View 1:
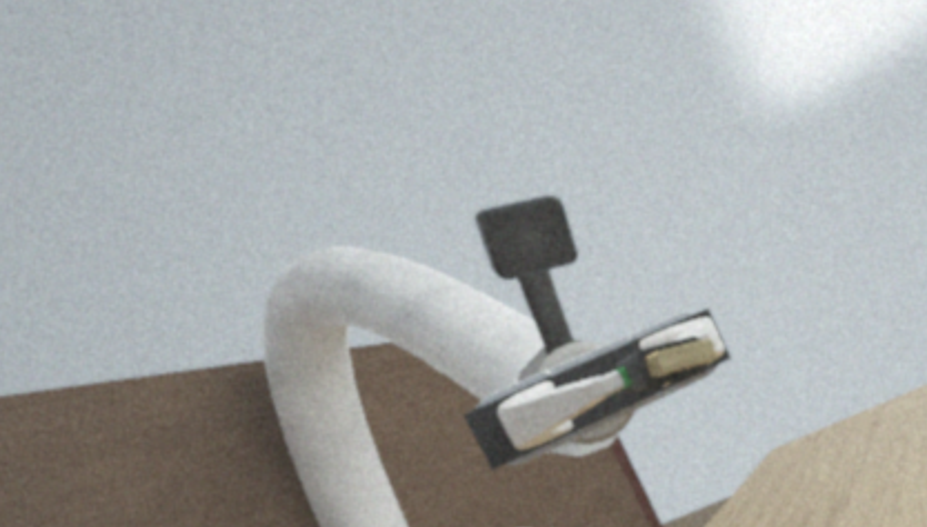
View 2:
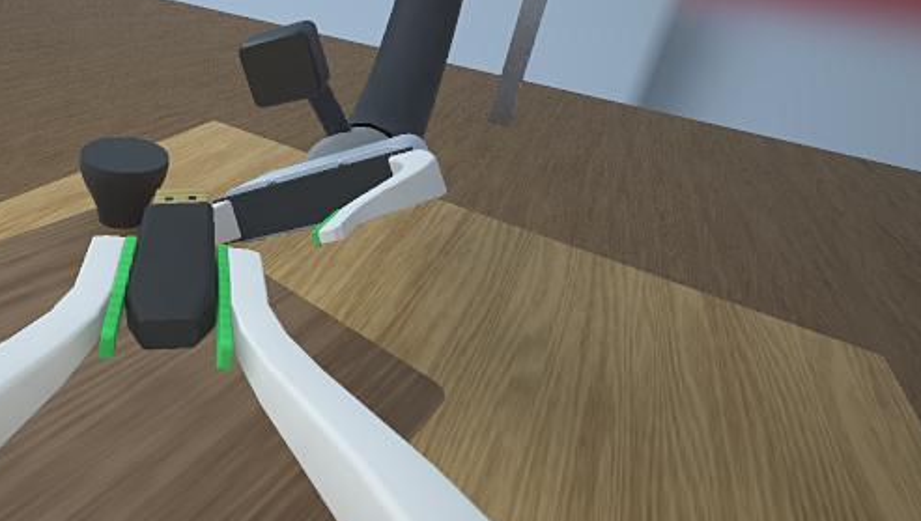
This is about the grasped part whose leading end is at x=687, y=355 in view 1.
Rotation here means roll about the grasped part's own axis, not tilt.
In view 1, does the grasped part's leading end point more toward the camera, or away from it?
toward
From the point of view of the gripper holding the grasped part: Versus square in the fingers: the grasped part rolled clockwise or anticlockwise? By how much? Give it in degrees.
anticlockwise, 9°
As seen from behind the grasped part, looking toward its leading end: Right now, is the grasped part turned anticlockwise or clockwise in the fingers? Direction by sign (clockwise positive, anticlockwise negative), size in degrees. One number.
-9
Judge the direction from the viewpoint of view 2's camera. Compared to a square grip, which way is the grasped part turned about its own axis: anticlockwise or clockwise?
anticlockwise
